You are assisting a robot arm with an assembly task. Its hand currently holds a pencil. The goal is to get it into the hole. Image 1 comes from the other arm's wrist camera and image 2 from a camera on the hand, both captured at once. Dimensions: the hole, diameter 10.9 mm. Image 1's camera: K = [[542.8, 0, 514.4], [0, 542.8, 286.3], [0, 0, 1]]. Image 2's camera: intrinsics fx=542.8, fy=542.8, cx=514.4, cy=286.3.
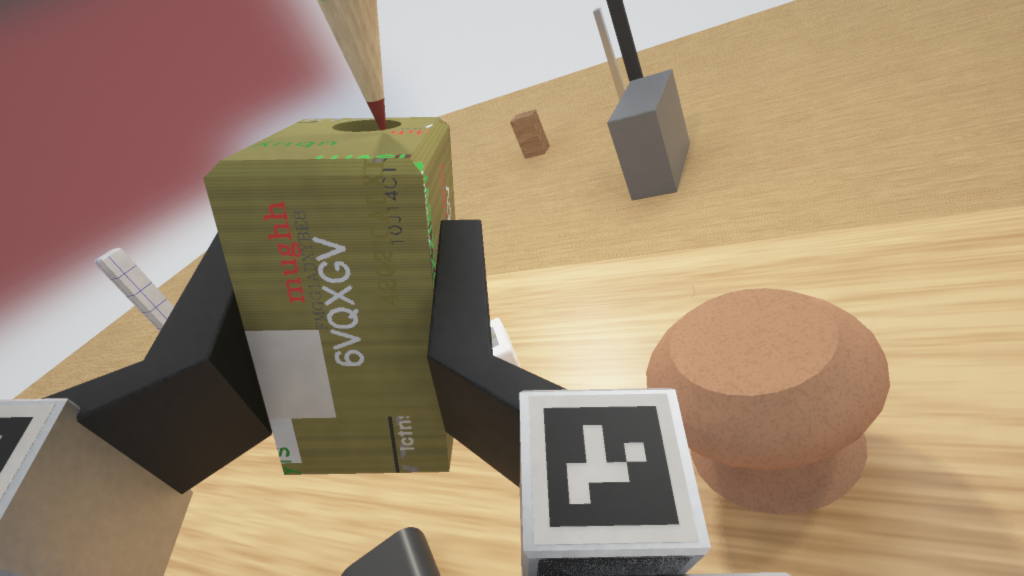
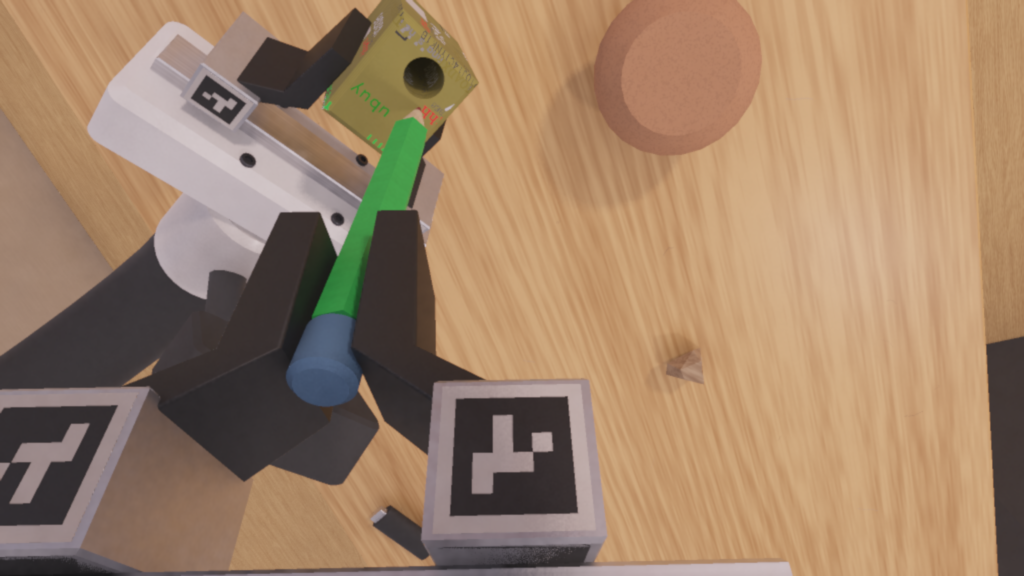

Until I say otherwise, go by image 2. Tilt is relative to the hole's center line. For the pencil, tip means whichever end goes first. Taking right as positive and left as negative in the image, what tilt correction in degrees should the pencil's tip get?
-11°
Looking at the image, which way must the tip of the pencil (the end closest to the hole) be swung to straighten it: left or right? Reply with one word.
left
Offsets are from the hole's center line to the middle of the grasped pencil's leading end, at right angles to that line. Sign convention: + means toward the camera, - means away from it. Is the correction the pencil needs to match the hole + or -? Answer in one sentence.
The correction is +.
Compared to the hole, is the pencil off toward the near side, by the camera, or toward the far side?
Toward the far side, 7.4 mm.
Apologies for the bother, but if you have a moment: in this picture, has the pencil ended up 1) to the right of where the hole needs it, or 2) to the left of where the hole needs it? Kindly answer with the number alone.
2
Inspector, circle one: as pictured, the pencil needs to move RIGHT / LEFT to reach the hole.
Right
